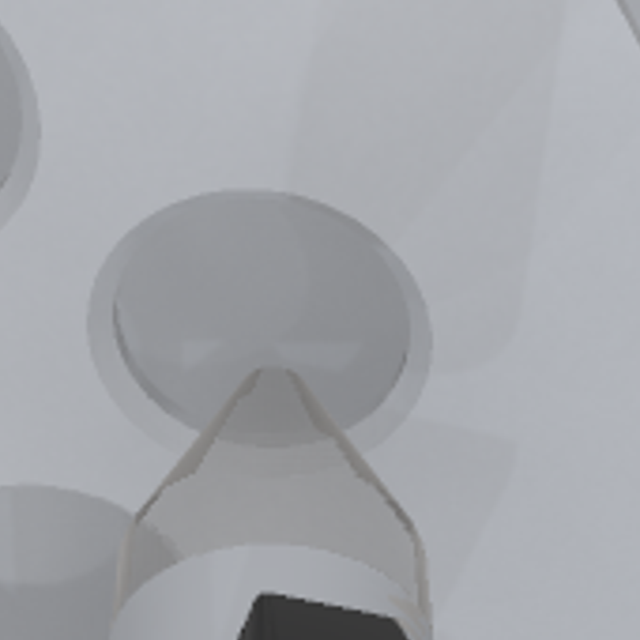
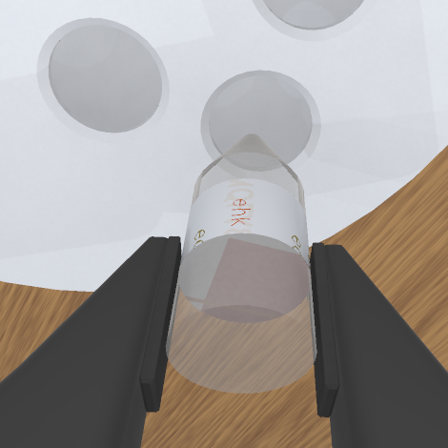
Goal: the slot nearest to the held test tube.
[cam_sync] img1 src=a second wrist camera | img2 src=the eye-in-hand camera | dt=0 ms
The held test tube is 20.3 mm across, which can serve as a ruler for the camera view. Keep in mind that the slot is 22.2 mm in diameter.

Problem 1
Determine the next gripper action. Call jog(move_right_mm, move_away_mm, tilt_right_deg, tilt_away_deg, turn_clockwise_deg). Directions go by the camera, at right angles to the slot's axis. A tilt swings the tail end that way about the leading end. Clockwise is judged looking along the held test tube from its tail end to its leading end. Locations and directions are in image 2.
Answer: jog(2.2, -1.9, 3, -6, 0)
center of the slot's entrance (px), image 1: (258, 341)
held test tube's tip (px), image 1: (273, 393)
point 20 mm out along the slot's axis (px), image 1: (224, 514)
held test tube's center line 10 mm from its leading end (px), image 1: (272, 486)
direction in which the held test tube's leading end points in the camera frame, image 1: [0.01, -0.66, 0.75]
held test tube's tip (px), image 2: (251, 144)
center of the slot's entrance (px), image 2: (261, 129)
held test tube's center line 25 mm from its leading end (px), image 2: (247, 223)
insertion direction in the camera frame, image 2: [-0.05, -0.57, 0.82]
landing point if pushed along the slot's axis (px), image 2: (251, 138)
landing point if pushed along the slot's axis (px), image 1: (277, 370)

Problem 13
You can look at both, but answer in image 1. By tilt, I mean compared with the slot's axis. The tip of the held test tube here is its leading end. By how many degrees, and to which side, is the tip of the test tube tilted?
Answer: 6° to the left

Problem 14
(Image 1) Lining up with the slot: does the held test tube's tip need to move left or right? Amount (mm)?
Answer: left, 1.8 mm

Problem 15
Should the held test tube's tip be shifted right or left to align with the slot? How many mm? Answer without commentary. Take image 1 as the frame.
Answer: left, 1.8 mm
